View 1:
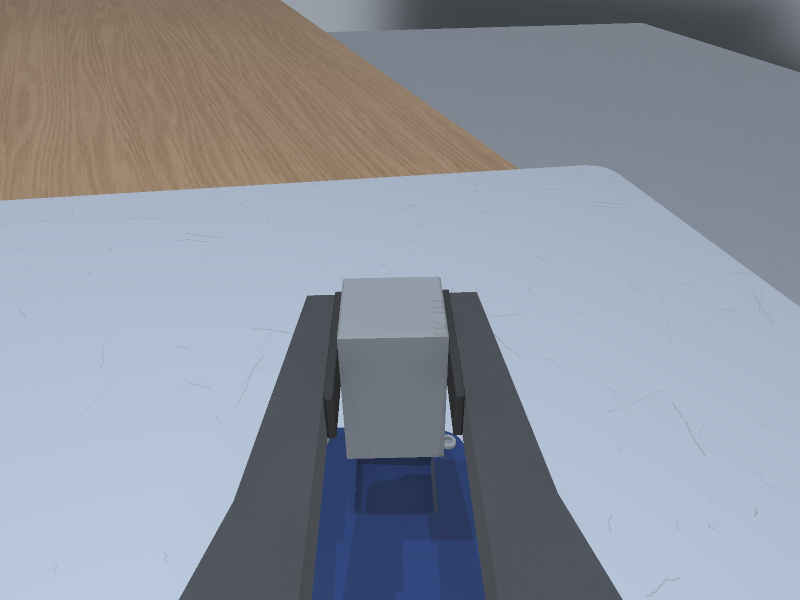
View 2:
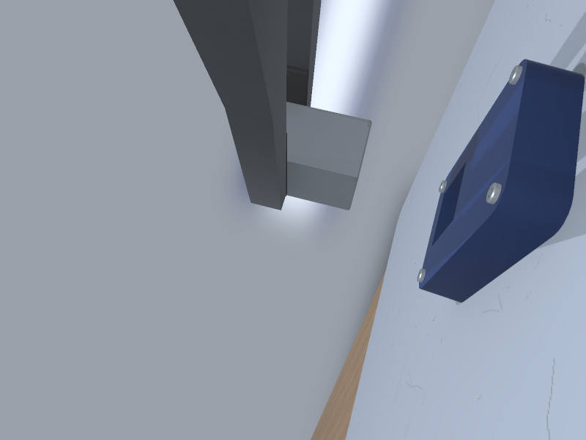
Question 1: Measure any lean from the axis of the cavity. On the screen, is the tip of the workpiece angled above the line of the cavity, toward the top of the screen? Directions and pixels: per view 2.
Yes
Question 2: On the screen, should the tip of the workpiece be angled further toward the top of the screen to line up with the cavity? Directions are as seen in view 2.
No
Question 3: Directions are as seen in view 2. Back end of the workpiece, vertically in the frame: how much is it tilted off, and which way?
4°, down
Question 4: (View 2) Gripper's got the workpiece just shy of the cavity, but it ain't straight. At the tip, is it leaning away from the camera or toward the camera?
Away
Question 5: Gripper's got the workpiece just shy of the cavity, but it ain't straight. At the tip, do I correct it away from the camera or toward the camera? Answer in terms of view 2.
Toward
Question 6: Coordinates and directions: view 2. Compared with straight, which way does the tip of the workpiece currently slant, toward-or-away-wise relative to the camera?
Away from the camera
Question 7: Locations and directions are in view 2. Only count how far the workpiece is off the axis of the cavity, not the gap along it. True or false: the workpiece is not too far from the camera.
True
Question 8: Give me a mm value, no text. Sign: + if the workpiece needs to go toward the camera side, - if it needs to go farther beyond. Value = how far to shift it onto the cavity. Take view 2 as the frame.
-10.7
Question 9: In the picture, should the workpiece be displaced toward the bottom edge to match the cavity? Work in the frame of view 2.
Yes
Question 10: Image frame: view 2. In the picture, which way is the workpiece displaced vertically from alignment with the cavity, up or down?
Up
